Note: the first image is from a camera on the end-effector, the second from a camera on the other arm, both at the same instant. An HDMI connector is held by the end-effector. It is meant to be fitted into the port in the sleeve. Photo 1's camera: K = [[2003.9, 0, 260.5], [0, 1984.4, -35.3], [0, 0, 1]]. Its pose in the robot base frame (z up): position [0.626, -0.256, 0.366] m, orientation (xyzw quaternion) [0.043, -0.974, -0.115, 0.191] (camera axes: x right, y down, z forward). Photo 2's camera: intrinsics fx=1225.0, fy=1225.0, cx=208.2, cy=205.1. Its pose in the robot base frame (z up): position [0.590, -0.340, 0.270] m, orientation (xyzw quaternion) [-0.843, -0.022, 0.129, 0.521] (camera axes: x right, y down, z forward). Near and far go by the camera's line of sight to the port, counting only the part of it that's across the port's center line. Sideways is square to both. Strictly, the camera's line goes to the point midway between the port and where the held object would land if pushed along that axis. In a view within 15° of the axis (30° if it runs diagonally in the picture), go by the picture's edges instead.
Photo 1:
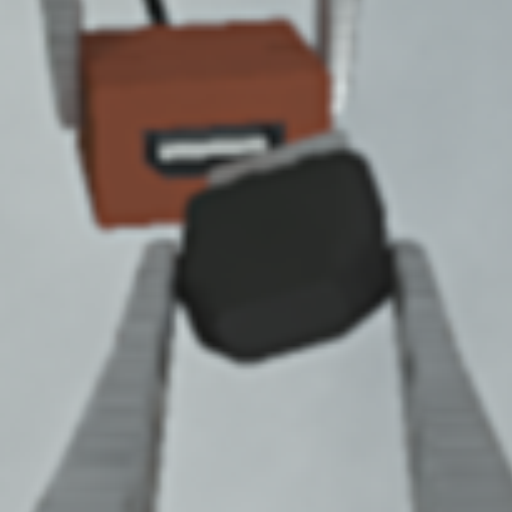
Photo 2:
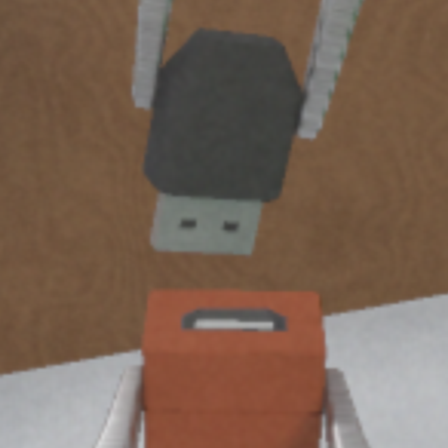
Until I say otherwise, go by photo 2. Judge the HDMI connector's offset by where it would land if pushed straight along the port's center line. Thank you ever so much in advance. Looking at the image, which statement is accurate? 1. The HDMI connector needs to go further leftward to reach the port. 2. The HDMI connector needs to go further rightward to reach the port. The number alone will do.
2
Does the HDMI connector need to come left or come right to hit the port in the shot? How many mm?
Right, 5.1 mm
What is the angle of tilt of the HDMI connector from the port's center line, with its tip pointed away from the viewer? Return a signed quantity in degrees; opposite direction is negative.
-8
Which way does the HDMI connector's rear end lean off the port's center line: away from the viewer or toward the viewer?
away
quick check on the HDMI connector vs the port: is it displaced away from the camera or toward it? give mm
toward the camera, 2.2 mm
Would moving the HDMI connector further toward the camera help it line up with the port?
No
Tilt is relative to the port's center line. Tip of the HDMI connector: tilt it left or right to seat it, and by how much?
Right by 10°
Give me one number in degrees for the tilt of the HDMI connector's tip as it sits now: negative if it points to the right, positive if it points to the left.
+10°
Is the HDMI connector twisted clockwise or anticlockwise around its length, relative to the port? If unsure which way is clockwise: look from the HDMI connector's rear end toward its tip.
anticlockwise
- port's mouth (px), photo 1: (214, 151)
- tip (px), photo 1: (284, 166)
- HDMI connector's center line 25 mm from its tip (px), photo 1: (284, 296)
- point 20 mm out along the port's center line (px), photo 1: (245, 214)
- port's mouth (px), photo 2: (234, 319)
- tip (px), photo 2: (198, 247)
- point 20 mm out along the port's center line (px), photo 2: (236, 196)
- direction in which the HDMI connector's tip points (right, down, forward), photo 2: [-0.19, 0.92, 0.34]
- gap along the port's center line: 13.3 mm
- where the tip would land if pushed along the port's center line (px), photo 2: (198, 327)
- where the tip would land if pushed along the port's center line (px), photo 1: (261, 126)
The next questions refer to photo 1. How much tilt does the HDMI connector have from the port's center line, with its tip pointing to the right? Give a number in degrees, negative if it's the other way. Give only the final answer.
13
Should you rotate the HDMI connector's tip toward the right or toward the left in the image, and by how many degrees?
Toward the left, 13°
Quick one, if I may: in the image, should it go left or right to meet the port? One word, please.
left
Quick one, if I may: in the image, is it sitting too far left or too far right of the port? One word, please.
right
